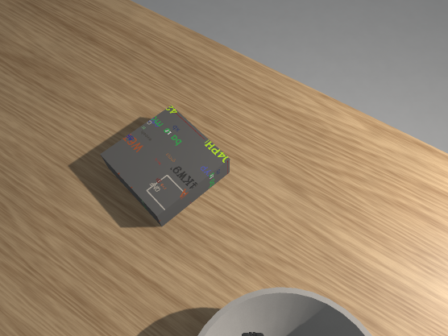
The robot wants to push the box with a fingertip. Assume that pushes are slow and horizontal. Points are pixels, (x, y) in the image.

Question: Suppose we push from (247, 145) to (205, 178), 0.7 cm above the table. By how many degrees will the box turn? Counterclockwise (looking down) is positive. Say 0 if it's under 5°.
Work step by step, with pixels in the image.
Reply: In the image, it goes mostly left.
The center of mass is at (166, 163).
The push's line passes below the center of mass.
Pushing left, below the center of mass, turns it clockwise.
Answer: -27
